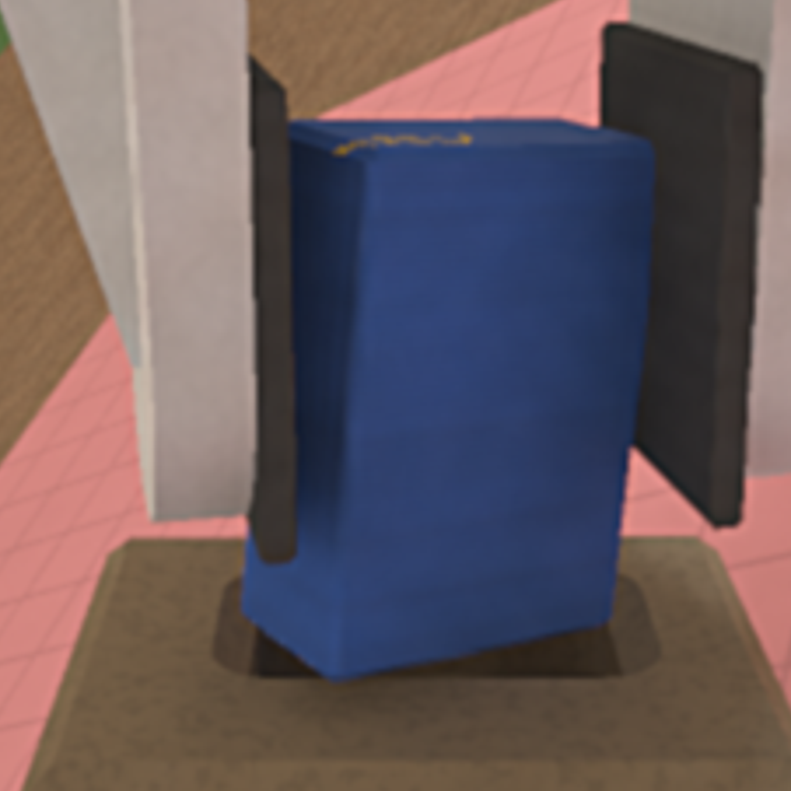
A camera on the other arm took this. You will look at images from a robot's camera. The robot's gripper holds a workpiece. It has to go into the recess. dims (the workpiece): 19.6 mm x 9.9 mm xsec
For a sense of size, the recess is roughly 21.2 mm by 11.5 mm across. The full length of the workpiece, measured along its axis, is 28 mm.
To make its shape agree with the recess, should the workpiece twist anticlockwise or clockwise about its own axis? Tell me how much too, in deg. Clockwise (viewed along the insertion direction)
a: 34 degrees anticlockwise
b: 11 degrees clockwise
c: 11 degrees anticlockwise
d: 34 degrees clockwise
d
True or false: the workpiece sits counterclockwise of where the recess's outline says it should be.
True.
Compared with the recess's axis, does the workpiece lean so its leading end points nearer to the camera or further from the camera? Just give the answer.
Nearer
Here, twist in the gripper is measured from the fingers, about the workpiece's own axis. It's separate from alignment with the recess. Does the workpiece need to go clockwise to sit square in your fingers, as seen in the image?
Yes
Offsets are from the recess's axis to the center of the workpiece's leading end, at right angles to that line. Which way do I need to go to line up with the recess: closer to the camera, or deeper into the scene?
Deeper into the scene.
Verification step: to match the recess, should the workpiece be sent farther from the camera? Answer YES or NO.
YES
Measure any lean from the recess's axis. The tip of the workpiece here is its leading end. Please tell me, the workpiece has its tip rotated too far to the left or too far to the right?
Too far to the left.
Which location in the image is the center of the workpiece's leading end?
(428, 624)
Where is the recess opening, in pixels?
(433, 618)
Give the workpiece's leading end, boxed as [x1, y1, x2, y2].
[250, 574, 600, 683]
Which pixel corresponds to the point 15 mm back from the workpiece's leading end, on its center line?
(452, 368)
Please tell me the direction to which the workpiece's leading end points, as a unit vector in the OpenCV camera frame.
[-0.08, 0.97, 0.24]
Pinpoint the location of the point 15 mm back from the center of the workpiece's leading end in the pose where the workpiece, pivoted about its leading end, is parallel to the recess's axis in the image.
(427, 369)
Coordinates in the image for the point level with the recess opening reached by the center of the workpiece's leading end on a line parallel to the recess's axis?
(428, 642)
